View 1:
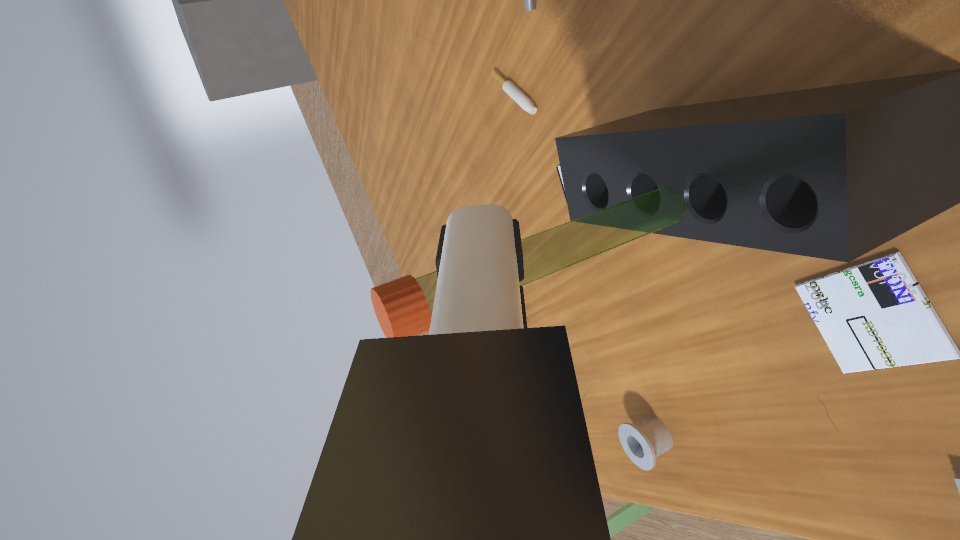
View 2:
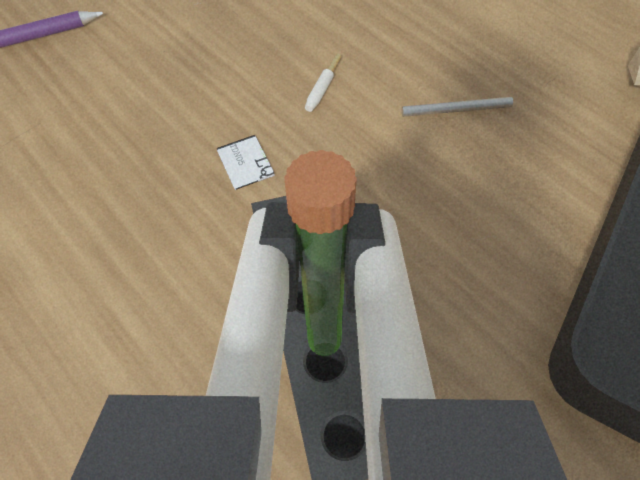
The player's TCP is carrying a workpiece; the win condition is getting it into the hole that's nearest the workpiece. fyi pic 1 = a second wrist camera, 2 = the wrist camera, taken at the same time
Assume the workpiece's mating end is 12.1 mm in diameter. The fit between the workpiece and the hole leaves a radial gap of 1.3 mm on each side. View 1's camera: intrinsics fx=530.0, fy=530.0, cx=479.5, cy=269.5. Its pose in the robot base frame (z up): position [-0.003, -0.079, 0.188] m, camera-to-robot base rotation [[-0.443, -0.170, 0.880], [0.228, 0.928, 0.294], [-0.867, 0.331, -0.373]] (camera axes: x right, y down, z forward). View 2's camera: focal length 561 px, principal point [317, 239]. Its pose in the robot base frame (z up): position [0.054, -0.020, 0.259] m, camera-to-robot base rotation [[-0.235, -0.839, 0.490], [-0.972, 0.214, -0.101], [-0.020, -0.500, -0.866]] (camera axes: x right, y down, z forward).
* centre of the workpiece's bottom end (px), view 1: [671, 204]
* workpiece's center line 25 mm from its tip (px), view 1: [610, 228]
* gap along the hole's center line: 10.0 mm
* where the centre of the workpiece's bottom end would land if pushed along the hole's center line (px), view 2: [324, 349]
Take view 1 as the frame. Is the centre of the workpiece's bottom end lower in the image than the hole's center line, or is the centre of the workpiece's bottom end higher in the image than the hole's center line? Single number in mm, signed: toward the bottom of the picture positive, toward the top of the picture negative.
-2.2
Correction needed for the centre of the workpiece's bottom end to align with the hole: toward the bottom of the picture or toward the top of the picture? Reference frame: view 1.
down
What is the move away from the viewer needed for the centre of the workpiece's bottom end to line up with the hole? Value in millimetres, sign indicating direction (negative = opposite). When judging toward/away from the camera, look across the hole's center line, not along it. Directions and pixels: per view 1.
-3.6
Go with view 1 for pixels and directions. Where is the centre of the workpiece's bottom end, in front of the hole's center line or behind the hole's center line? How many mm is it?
3.6 mm behind
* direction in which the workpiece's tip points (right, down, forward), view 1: [0.87, -0.33, 0.37]
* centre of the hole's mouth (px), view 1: [704, 198]
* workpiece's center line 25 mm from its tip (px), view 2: [323, 313]
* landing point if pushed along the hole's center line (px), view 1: [694, 195]
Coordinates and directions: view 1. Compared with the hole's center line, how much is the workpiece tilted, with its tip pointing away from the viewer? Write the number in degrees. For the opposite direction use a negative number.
0
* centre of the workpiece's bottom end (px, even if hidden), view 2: [324, 340]
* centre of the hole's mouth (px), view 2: [325, 360]
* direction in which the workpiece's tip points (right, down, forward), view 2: [0.02, 0.50, 0.87]
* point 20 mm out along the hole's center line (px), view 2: [324, 342]
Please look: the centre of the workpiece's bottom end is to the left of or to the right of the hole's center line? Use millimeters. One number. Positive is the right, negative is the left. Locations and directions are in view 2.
-0.1
